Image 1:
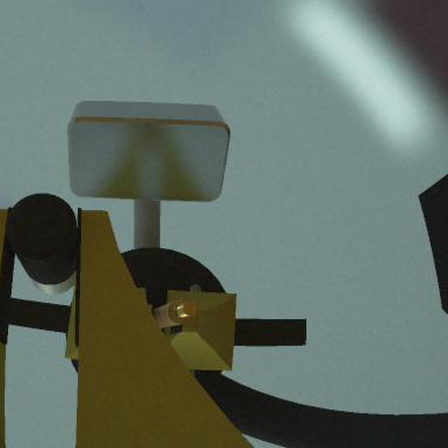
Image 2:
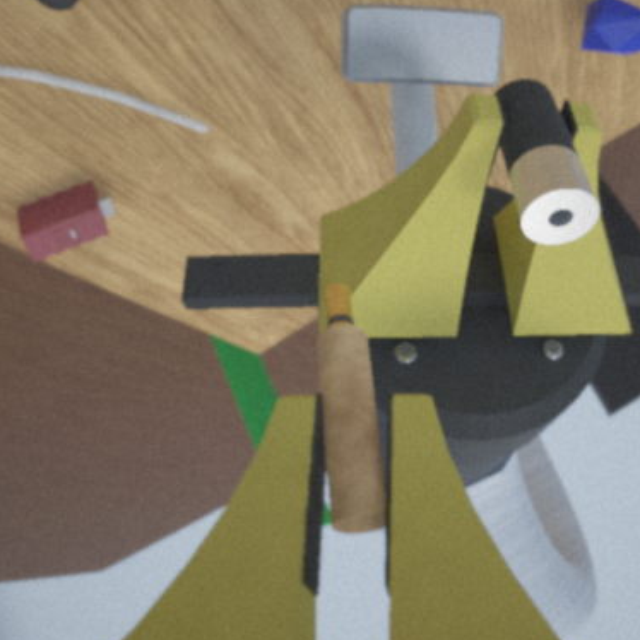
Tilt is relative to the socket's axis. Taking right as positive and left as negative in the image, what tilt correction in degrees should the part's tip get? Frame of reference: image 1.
-3°
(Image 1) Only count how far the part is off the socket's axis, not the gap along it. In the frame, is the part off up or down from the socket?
down
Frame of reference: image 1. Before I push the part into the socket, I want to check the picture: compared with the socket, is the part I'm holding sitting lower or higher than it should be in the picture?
lower
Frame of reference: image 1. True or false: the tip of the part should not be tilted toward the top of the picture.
False
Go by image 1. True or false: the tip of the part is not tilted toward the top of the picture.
True
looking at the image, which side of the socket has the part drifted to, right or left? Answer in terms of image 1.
right
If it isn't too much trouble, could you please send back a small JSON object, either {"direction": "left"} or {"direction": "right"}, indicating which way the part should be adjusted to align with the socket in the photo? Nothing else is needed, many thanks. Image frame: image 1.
{"direction": "left"}
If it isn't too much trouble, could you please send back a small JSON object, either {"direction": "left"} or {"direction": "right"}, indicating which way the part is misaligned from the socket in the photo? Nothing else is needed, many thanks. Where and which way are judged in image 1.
{"direction": "right"}
